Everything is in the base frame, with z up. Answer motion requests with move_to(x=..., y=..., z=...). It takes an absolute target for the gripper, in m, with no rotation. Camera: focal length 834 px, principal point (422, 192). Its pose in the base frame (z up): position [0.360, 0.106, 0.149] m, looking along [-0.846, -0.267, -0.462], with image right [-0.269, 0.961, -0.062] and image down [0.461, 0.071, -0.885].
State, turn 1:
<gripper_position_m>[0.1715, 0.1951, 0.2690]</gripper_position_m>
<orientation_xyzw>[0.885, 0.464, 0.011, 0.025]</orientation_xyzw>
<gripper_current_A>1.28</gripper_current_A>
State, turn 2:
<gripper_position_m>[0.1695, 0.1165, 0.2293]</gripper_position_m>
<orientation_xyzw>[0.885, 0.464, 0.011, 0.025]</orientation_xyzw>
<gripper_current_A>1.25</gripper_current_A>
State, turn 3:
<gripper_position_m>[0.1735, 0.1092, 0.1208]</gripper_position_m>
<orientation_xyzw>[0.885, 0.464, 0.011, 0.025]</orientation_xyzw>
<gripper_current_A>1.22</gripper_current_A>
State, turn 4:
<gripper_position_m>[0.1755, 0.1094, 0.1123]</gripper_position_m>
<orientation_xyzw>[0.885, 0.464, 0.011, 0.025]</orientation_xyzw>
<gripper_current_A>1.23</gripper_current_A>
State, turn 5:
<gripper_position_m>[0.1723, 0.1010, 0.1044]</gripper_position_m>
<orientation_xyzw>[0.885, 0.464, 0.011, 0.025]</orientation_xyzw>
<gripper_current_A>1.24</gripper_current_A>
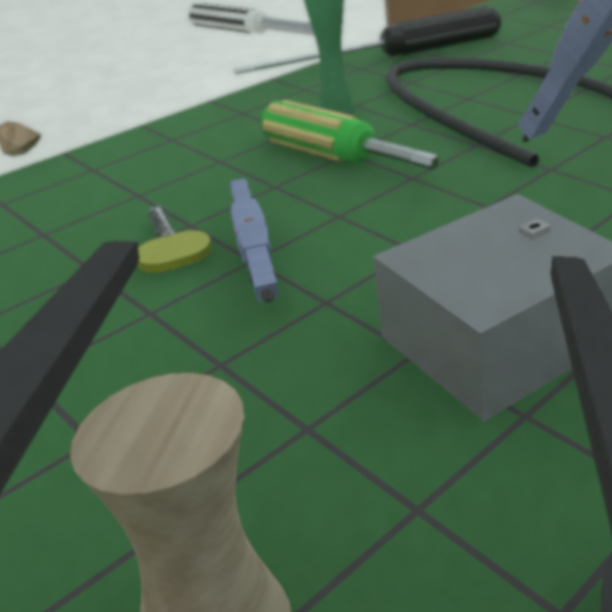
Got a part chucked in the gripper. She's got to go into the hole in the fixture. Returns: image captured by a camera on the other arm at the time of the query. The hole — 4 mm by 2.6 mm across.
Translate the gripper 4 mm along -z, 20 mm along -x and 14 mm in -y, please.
move_to(x=0.1523, y=0.0870, z=0.1004)
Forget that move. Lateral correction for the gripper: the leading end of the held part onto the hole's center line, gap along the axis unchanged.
move_to(x=0.1752, y=0.1040, z=0.1044)
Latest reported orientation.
[0.885, 0.464, 0.011, 0.025]
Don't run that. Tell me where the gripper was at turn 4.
[0.1755, 0.1094, 0.1123]
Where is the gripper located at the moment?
[0.1723, 0.1010, 0.1044]
